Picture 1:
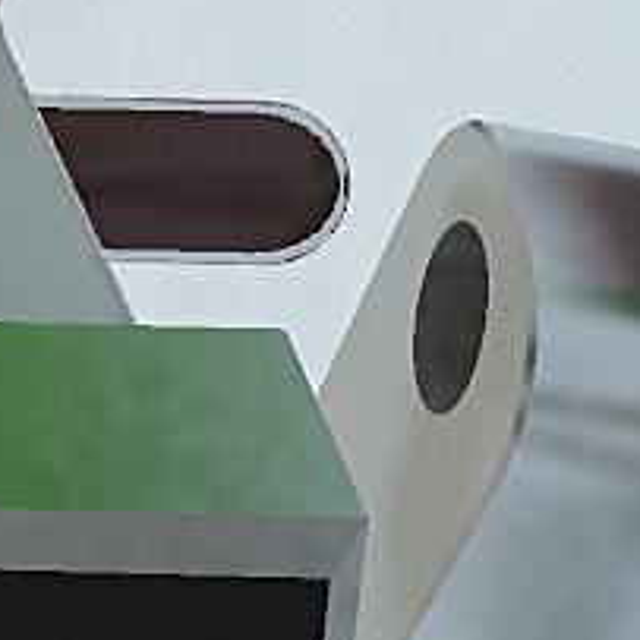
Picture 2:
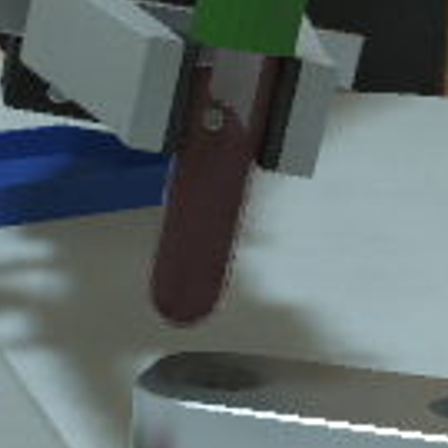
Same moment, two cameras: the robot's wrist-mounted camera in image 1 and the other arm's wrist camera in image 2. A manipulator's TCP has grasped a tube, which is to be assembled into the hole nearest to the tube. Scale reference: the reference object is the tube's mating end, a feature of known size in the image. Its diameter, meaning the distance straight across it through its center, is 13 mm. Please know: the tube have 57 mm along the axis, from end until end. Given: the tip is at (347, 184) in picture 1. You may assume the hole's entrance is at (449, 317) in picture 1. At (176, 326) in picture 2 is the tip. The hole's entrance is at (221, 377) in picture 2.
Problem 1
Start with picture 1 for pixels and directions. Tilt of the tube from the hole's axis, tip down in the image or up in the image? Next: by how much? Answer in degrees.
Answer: 8.5 degrees up
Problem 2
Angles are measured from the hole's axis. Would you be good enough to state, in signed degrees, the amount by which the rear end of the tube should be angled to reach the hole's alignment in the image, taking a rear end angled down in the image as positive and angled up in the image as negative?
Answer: -8.5°
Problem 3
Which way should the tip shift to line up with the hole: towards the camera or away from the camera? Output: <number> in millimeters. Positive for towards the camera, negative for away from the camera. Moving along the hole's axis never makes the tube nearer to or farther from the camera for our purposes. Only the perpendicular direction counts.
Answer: +0.5
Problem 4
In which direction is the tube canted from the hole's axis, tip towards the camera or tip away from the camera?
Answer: Towards
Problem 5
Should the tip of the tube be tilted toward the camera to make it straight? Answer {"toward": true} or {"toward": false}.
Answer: {"toward": false}
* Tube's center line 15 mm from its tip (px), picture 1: (155, 180)
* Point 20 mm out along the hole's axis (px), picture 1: (198, 274)
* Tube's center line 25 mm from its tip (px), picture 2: (210, 176)
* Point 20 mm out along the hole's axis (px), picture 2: (228, 259)
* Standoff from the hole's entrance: 9.4 mm
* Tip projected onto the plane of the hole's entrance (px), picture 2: (173, 382)
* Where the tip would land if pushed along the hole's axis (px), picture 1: (464, 205)
